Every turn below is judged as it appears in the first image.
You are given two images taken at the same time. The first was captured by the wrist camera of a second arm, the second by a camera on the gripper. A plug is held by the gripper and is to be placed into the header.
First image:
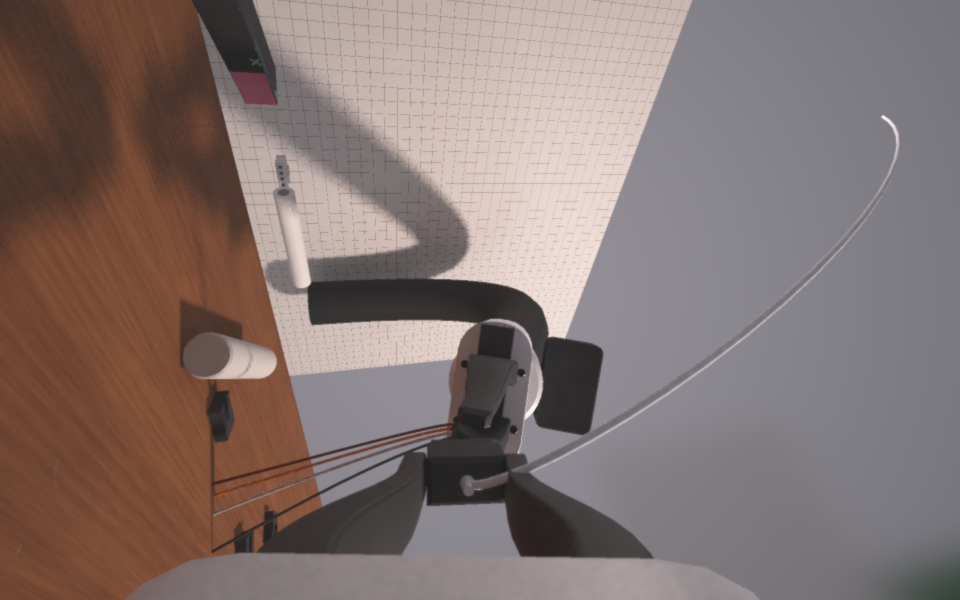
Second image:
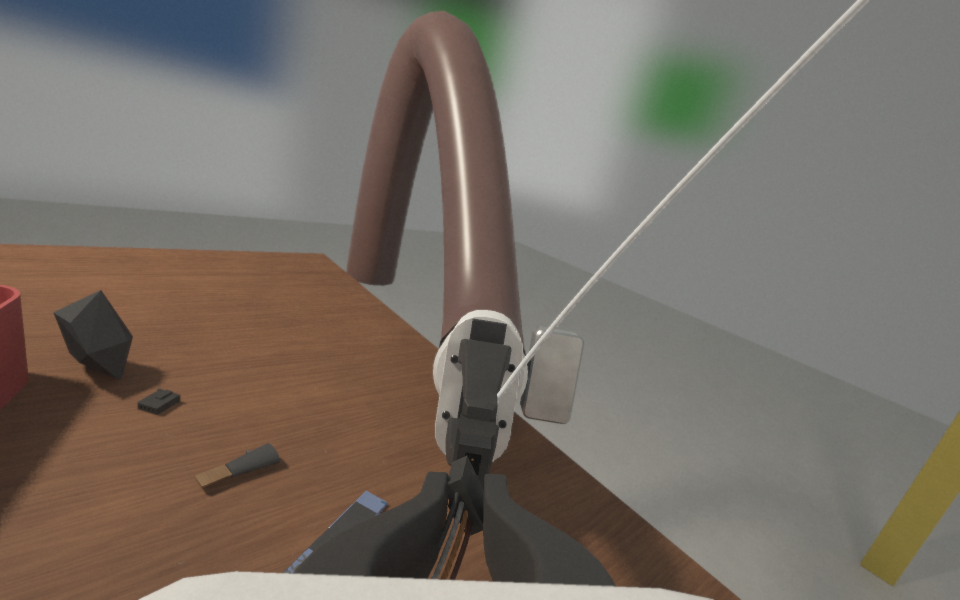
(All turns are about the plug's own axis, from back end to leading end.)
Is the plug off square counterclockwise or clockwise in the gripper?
clockwise
